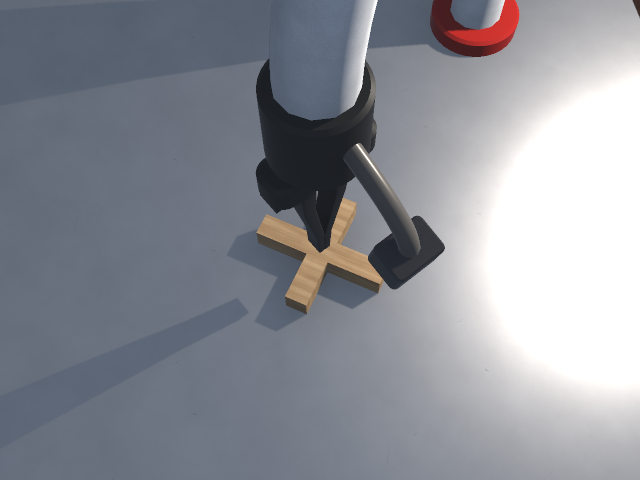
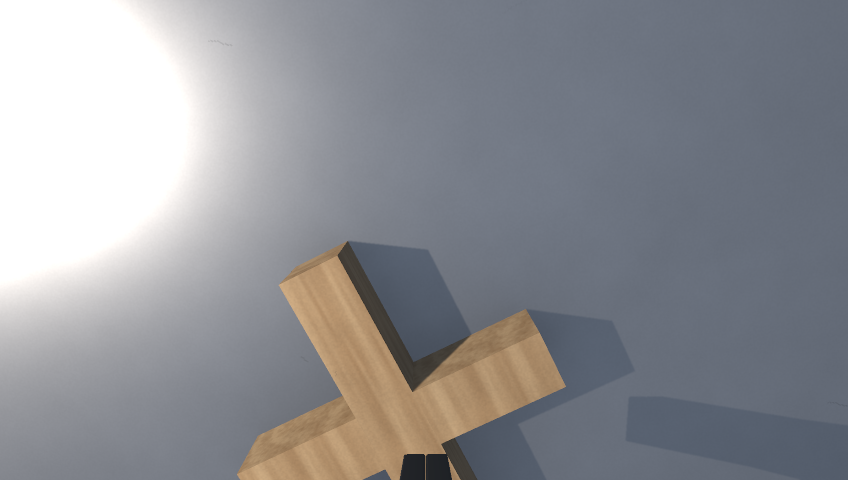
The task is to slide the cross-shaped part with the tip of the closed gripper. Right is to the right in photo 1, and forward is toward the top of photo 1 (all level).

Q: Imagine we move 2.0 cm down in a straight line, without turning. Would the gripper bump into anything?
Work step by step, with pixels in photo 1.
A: Path of the gripper's tip: [319, 242] to [319, 252]
Height above the table: 5.8 cm to 3.8 cm
Nothing is in the way.
Answer: No
